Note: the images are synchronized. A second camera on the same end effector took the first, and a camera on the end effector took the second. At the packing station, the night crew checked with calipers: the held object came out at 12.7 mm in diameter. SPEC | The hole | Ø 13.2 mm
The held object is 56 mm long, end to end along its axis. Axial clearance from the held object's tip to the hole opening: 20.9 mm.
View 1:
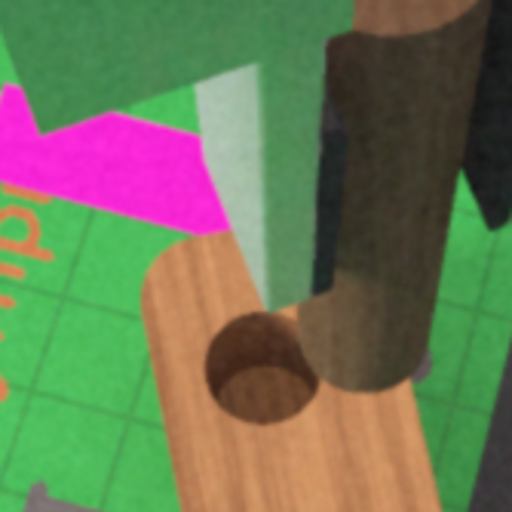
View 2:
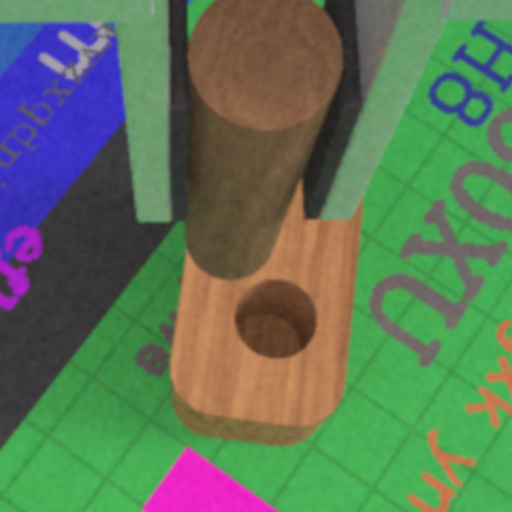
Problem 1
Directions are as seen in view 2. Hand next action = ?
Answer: Swing the held object's back end 5.1 degrees away from the camera, pivoting on its bottom. Move the held object 10 mm right and 4 mm towards the camera. Then slide it straight in.
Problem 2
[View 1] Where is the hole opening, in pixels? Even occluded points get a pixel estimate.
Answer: (263, 367)
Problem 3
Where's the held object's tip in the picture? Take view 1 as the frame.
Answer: (364, 332)
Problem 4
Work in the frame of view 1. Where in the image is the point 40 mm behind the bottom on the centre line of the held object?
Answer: (379, 97)
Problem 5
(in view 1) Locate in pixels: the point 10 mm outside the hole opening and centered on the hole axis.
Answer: (262, 339)
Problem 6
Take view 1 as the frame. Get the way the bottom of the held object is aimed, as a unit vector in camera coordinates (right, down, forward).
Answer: [0.00, 0.32, 0.95]
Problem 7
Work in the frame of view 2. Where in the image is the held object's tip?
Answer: (230, 235)
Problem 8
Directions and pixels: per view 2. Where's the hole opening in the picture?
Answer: (276, 318)
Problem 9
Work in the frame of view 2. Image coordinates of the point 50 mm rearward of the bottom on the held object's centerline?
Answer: (259, 85)
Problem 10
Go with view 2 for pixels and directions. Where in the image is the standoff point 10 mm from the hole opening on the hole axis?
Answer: (282, 300)
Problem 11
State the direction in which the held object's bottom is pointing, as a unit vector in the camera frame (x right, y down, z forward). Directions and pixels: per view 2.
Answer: [-0.03, 0.15, 0.99]
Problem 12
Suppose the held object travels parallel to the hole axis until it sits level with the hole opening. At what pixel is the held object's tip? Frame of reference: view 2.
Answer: (223, 281)
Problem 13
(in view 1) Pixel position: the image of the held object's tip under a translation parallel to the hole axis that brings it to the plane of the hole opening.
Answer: (353, 392)
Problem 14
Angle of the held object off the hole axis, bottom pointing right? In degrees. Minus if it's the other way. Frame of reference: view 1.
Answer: +2.0
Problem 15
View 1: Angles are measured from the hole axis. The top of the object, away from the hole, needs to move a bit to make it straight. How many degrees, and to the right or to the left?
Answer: 2.0° to the right
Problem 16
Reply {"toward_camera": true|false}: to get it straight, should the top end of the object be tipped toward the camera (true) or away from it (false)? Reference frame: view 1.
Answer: {"toward_camera": true}
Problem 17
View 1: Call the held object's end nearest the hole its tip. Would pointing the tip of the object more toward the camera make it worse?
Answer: Yes
